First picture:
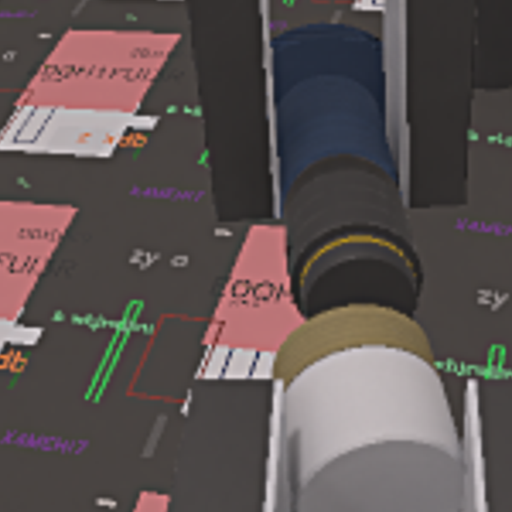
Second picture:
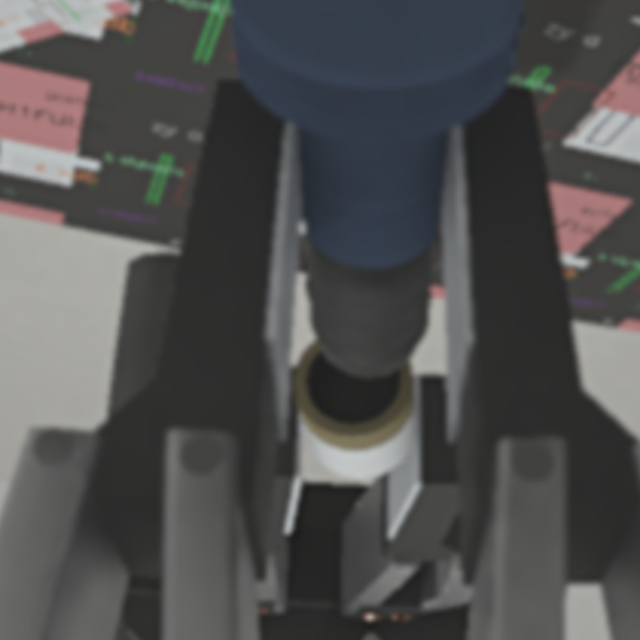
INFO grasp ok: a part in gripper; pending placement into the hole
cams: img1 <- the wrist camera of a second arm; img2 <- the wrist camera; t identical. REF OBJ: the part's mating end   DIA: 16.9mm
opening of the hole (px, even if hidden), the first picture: (352, 367)
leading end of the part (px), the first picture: (361, 306)
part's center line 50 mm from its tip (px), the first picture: (333, 159)
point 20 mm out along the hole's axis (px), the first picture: (330, 276)
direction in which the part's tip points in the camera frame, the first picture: [0.11, 0.61, -0.78]
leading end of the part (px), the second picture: (369, 336)
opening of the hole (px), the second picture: (353, 380)
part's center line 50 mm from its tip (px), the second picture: (373, 129)
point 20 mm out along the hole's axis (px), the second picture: (345, 332)
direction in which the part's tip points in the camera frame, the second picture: [-0.02, 0.69, 0.72]
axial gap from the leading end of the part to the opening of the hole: 14.5 mm
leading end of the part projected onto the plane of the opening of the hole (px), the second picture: (373, 371)
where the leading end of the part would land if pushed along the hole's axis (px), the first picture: (378, 374)
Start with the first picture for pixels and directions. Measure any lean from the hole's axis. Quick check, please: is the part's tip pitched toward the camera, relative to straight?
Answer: Yes
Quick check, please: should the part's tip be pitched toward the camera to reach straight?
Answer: No
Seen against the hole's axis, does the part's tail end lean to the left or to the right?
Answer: right
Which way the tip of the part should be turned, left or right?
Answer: It should be turned to the right.
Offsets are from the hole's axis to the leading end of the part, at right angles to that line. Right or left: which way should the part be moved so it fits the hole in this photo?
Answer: left
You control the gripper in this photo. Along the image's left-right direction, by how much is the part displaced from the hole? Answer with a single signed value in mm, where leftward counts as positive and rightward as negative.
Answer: -3.3 mm
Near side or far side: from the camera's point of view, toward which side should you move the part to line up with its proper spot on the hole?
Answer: Near side
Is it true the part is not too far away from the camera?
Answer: No
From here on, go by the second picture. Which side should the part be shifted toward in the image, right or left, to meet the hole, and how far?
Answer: Left, 3.9 mm
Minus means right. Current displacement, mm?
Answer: -3.9 mm
